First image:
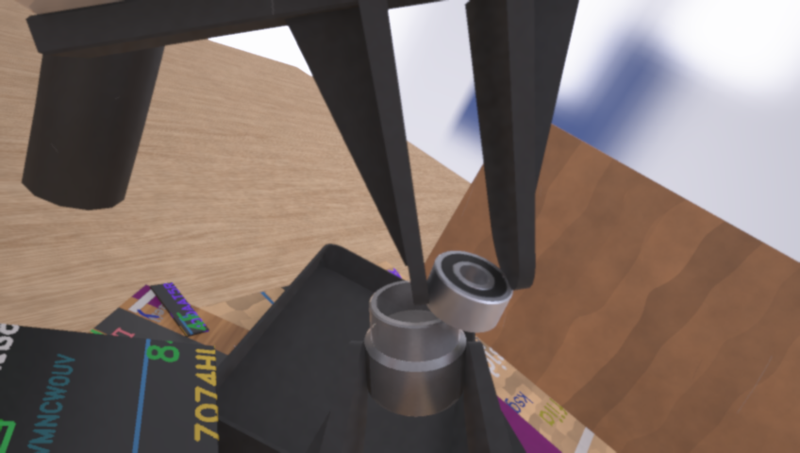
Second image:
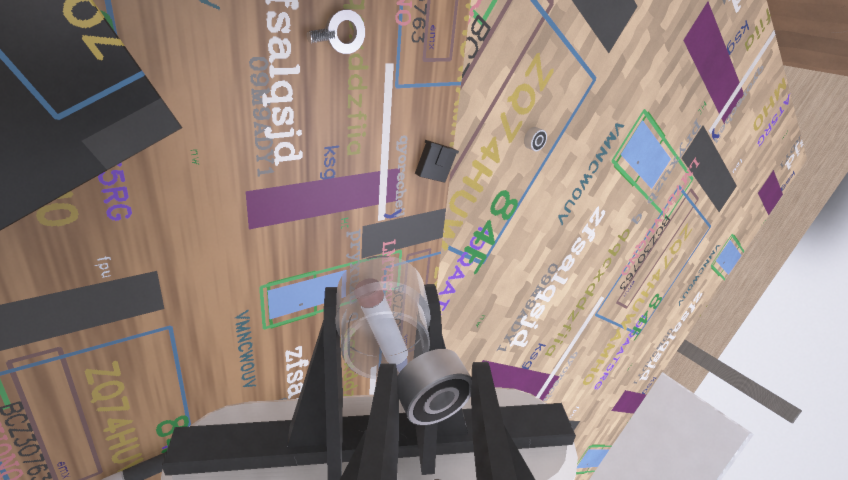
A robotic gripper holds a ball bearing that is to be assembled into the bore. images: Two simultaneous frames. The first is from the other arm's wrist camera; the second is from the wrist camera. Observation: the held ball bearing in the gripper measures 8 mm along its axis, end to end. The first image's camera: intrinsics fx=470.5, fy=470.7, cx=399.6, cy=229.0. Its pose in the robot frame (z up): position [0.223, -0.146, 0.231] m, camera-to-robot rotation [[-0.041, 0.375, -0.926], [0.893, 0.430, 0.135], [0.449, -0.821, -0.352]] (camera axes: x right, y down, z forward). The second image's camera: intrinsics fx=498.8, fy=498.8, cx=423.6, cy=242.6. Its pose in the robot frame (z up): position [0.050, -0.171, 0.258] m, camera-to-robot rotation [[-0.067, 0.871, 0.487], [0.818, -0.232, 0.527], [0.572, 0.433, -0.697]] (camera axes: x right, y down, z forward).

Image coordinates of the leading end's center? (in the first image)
(460, 303)
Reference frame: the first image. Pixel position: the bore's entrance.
(414, 300)
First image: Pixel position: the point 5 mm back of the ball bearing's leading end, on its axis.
(469, 285)
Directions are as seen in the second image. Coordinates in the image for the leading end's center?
(427, 374)
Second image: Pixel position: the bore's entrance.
(386, 348)
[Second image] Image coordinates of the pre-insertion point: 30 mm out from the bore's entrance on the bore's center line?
(395, 457)
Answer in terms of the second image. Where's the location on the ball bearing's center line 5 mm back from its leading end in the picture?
(436, 390)
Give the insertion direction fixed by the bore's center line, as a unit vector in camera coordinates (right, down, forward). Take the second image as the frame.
[-0.13, -0.49, 0.86]
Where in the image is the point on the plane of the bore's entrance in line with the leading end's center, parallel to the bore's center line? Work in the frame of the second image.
(425, 365)
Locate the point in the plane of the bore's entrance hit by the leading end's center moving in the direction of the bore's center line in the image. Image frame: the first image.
(460, 315)
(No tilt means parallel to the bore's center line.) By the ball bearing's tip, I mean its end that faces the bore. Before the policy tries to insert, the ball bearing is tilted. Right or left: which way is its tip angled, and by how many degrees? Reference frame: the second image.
Left, 16.5 degrees
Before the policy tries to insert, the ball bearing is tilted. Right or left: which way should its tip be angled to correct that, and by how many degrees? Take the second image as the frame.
Right, 16.5 degrees
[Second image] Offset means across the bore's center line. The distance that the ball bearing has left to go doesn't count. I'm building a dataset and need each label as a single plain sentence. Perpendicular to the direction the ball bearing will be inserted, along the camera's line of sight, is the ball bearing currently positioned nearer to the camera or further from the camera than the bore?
It is positioned further from the camera.
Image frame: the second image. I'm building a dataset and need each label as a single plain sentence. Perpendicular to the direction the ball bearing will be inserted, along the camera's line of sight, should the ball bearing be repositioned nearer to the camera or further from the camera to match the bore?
It should be repositioned nearer to the camera.
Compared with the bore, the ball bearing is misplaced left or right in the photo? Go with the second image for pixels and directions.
Right
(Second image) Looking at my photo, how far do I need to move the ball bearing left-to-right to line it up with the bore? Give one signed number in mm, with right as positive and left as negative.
-8.9 mm
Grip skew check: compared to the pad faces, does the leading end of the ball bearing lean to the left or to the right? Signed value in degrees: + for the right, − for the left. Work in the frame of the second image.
-24.4
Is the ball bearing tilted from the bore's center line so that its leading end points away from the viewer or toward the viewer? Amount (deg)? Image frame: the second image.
10.4° toward
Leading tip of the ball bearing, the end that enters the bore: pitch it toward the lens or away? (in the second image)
Away
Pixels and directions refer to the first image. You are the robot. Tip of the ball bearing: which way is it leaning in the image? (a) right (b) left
b
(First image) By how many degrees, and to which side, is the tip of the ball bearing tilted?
18.2° to the left
